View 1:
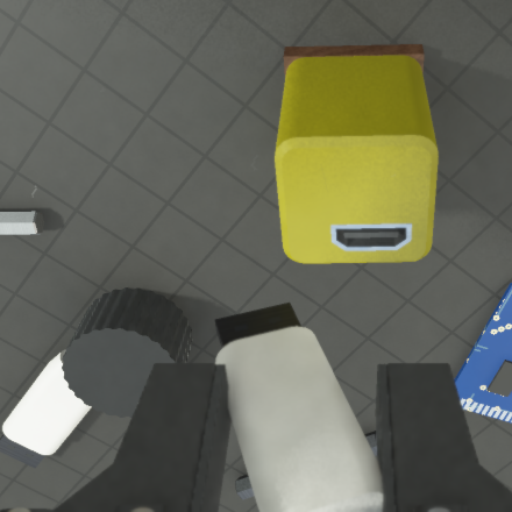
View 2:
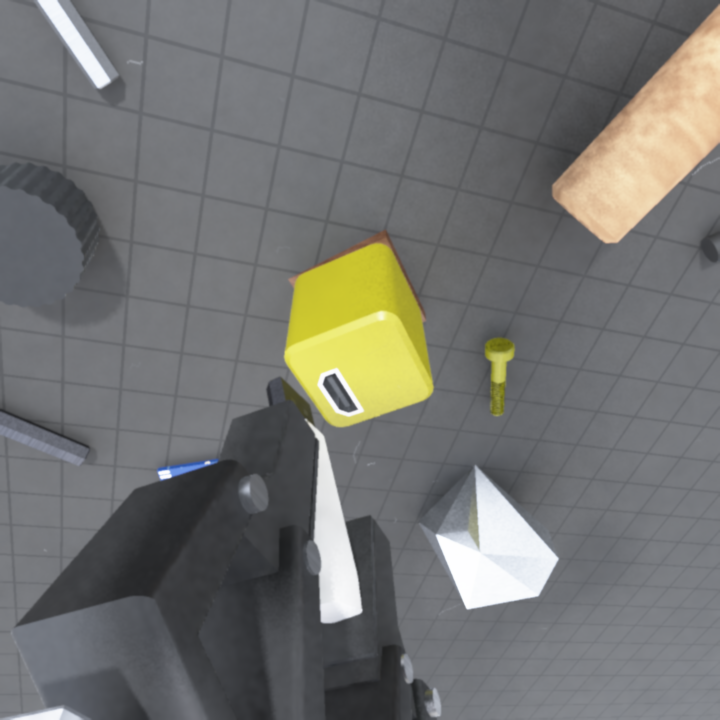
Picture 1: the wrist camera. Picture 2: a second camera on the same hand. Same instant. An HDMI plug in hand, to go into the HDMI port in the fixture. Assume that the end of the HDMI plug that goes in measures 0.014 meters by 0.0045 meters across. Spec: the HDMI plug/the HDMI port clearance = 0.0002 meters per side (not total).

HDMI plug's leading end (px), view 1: x=253, y=319
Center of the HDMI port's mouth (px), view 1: x=371, y=237
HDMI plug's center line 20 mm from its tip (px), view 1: x=282, y=393
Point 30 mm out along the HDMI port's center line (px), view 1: x=376, y=346
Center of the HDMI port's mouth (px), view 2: x=338, y=394
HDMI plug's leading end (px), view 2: x=286, y=394
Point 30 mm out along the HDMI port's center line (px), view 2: x=336, y=484
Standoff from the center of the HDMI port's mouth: 21.9 mm
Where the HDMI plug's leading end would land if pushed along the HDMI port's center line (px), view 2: x=294, y=333
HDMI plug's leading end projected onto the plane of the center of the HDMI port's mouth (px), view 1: x=263, y=243
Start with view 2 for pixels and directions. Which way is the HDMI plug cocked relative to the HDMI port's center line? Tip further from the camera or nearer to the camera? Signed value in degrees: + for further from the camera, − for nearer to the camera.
-14
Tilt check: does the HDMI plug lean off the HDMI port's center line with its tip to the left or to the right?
Left
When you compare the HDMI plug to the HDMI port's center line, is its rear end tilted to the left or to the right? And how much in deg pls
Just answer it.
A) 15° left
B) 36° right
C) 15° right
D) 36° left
C
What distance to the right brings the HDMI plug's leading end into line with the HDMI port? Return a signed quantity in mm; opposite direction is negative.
12.3
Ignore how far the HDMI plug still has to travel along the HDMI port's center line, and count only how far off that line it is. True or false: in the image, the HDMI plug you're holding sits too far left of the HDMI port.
True
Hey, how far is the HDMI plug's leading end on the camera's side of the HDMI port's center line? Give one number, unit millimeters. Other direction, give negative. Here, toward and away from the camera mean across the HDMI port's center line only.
18.6
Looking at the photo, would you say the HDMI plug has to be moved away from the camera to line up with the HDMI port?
Yes
